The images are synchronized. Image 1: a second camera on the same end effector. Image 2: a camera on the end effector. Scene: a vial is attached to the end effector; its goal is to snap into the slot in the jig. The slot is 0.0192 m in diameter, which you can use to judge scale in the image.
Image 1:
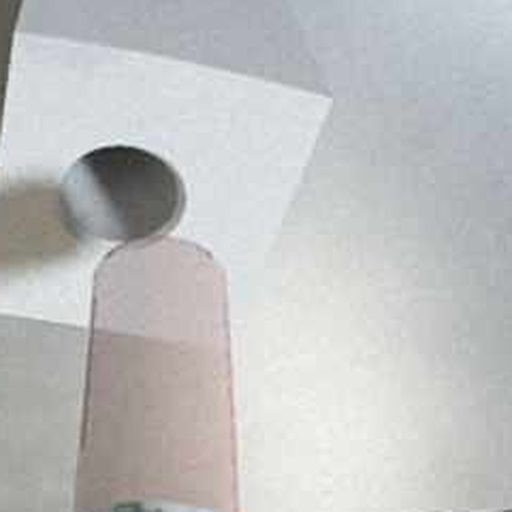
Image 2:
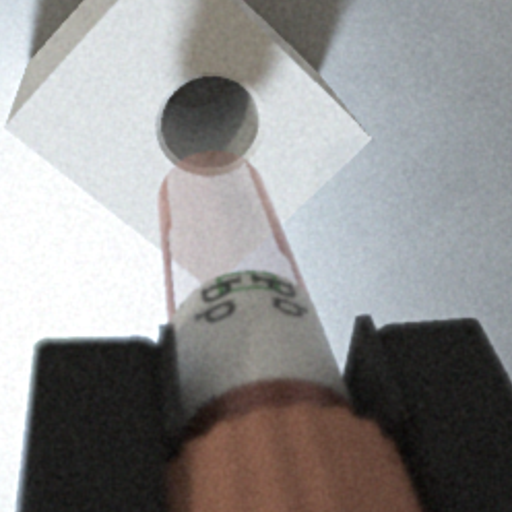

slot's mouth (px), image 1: (119,199)
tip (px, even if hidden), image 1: (159,282)
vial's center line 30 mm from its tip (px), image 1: (157,461)
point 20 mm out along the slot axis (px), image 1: (118,280)
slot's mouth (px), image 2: (211,125)
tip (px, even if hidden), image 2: (211,200)
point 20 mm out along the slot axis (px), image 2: (225,168)
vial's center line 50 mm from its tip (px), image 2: (254,381)
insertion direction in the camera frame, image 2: [-0.02, -0.43, 0.90]
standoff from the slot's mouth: 21 mm
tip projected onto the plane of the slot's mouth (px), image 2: (199,151)
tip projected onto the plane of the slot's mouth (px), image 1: (155,195)
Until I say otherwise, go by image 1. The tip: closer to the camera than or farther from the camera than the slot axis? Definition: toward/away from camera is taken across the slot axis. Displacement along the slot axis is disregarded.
closer
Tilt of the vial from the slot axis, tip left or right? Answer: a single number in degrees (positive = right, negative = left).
+1.6
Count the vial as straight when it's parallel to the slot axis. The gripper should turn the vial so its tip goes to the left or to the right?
So the tip goes to the left.
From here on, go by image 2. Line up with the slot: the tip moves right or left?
right
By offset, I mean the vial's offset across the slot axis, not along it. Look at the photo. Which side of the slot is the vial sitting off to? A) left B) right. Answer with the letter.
A
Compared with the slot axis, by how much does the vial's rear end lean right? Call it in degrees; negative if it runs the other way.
-0.3
